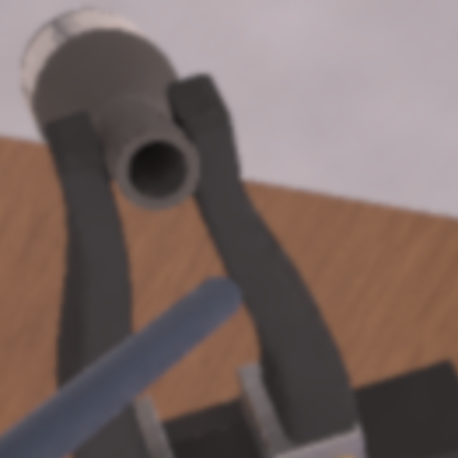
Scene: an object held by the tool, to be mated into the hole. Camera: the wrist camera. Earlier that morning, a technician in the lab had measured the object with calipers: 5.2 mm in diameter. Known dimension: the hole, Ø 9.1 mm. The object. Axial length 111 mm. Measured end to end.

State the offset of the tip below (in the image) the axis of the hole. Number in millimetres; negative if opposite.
5

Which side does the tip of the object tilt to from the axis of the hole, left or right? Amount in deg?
30° right

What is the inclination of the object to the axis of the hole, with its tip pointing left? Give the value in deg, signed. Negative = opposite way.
-30

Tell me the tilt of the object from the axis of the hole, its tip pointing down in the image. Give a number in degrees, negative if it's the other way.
-1

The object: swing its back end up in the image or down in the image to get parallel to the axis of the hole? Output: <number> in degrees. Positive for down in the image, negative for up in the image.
-1
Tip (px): (220, 296)
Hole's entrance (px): (157, 169)
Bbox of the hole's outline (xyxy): [127, 139, 188, 199]
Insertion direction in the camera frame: [0.01, -0.18, 0.98]
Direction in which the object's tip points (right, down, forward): [0.50, -0.17, 0.85]
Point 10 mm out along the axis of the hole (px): (168, 184)

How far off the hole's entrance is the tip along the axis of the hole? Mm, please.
Can't tell exactly from nearly end-on: probably 40 to 65 mm. A side view would help.
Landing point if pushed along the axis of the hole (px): (154, 200)
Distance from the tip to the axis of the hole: 5 mm
